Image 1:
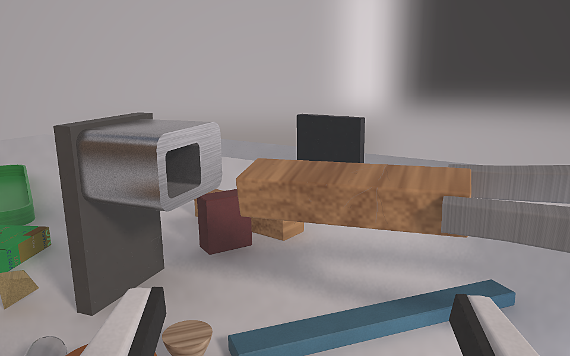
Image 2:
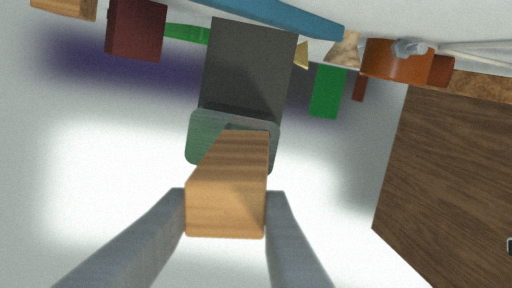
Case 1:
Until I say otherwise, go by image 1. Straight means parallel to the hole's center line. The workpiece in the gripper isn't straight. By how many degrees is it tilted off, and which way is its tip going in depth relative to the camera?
2°, tip toward the camera
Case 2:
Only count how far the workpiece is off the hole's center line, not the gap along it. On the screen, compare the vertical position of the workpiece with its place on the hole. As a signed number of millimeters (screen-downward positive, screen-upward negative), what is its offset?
+5.2 mm
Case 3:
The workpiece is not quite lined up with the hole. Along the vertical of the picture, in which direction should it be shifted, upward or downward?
Upward
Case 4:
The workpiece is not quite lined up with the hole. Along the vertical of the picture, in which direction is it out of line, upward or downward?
Downward
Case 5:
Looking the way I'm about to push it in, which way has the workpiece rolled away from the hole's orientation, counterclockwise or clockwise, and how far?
Counterclockwise, 10°.
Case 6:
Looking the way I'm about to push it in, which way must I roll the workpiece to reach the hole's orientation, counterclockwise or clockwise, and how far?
Clockwise, 10°.
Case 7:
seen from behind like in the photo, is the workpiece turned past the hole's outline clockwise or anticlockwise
anticlockwise
